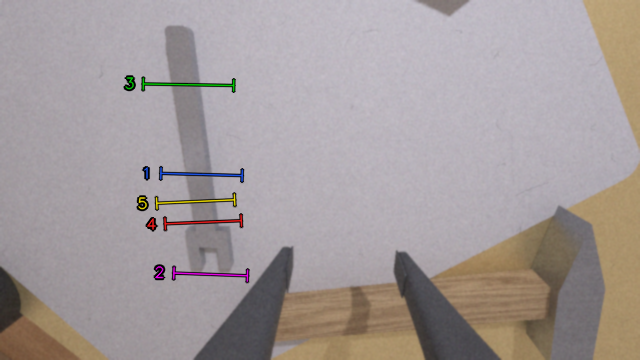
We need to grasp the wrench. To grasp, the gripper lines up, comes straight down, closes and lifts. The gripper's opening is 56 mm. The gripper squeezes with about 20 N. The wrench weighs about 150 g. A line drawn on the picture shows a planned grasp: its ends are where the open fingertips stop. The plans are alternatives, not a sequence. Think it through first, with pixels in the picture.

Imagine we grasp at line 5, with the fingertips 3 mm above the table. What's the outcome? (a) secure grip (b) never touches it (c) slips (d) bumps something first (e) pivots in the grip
Open fingertips: [156, 203] and [234, 199]
Way in: clear.
The fingers overlap it by 5 mm from their tips.
Width at the pads: 14 mm
Once gripped, the pads press on it head-on.
Weight: about 150 g
Center of mass: [199, 172], 22 mm horizontally from the middle of where it's gripped
The pads can hold that.
Answer: a

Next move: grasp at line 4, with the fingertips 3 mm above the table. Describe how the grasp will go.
Open fingertips: [165, 223] and [241, 220]
Way in: clear.
The fingers overlap it by 5 mm from their tips.
Width at the pads: 29 mm
Once gripped, the pads press on it head-on.
Weight: about 150 g
Center of mass: [199, 172], 40 mm horizontally from the middle of where it's gripped
The pads can hold that.
Answer: It's held firmly, and lifts cleanly.
